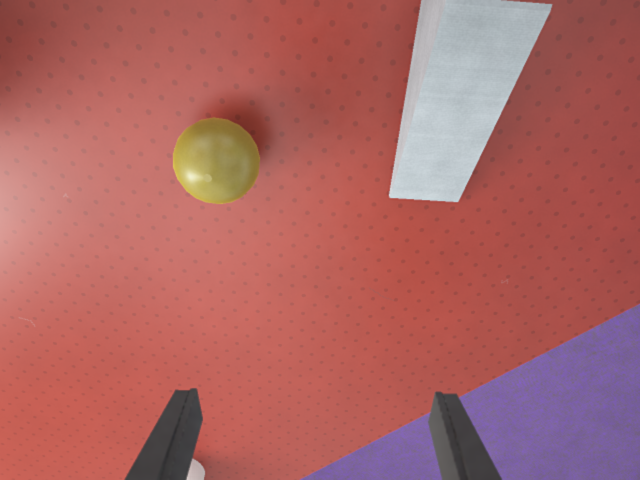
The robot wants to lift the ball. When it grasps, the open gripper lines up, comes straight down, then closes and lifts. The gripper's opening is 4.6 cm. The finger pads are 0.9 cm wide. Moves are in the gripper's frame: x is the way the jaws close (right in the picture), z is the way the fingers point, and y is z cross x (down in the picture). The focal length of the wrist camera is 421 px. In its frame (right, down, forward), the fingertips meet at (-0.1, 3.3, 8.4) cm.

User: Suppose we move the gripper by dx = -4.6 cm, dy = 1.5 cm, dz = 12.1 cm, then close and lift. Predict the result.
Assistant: It slips out as the fingers close.
